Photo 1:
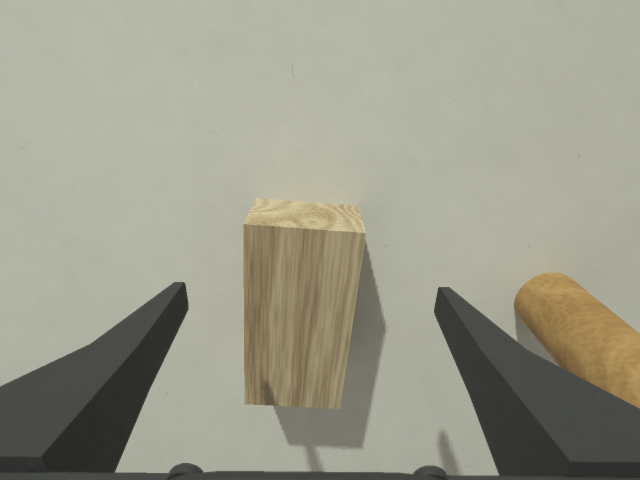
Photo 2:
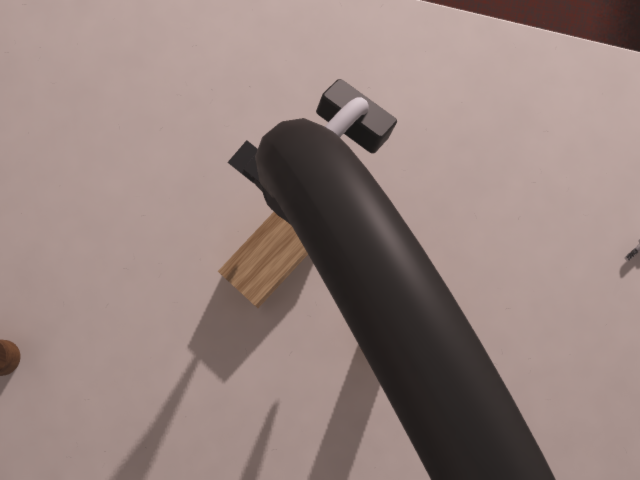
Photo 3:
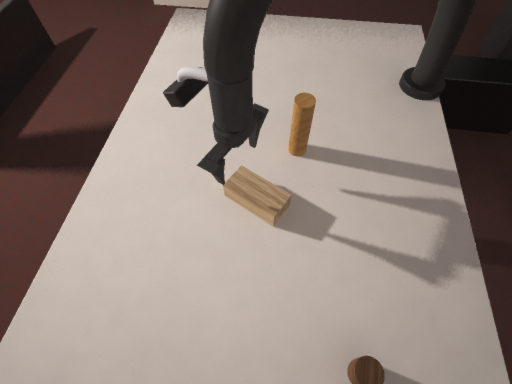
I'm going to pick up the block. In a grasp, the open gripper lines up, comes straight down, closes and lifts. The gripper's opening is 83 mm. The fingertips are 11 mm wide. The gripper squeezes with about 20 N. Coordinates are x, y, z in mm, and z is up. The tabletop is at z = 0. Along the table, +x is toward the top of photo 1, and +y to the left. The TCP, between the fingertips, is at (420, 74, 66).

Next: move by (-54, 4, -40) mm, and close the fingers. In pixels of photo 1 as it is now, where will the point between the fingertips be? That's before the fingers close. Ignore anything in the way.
(305, 343)

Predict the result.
It's held firmly, and lifts cleanly.

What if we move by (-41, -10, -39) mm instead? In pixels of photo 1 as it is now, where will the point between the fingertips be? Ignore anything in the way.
(334, 322)

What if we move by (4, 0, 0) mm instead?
(312, 287)

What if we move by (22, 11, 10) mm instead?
(272, 250)

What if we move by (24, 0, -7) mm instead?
(311, 220)

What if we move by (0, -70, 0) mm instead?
(522, 295)

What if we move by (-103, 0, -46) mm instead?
(314, 405)

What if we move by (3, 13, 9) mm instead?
(268, 305)

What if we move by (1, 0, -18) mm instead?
(312, 267)
